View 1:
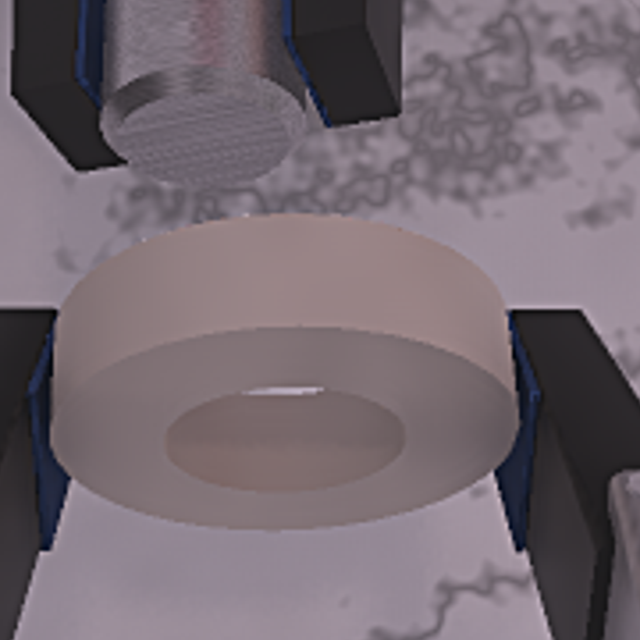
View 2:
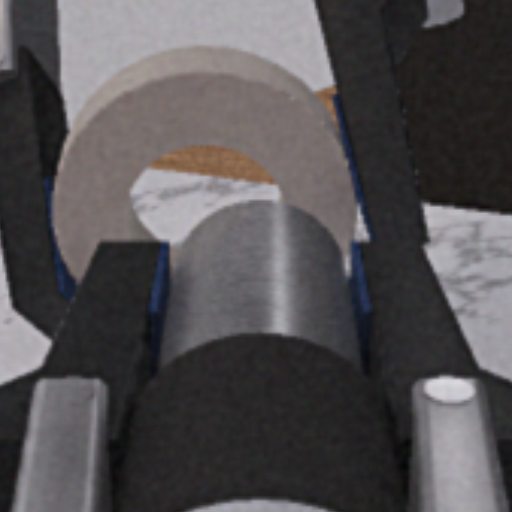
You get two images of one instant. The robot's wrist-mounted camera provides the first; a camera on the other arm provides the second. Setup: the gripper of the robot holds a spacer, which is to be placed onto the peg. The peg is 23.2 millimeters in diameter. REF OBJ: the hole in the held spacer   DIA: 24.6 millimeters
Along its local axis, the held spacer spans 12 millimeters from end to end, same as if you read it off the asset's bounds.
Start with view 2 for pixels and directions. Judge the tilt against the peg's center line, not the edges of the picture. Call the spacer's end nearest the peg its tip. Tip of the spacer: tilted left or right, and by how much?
Right by 3°

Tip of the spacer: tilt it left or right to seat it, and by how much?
Left by 3°

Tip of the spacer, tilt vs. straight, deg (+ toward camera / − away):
-4°

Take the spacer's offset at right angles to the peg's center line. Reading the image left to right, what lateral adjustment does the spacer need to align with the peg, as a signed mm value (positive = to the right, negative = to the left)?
+8.2 mm

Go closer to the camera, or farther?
Closer.

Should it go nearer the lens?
Yes
